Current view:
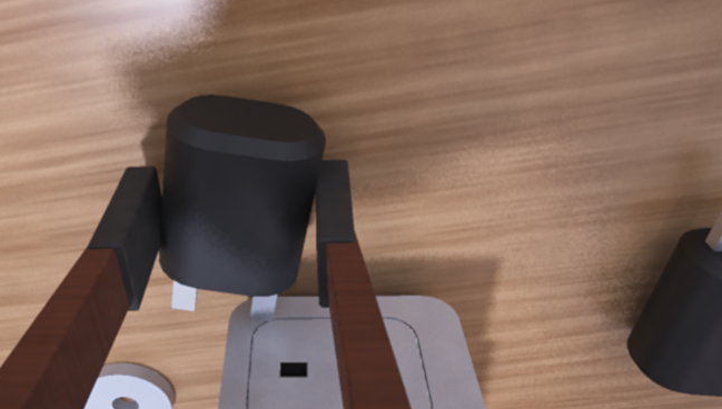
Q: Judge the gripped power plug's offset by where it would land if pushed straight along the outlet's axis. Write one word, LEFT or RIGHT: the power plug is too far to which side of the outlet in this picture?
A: LEFT
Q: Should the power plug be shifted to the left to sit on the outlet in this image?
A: No
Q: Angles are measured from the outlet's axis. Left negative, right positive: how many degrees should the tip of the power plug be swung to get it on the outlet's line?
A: 10°
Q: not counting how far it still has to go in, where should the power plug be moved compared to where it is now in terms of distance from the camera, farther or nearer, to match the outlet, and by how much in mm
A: nearer, 20.4 mm
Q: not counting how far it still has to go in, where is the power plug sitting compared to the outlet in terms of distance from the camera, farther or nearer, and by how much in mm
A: farther, 20.4 mm
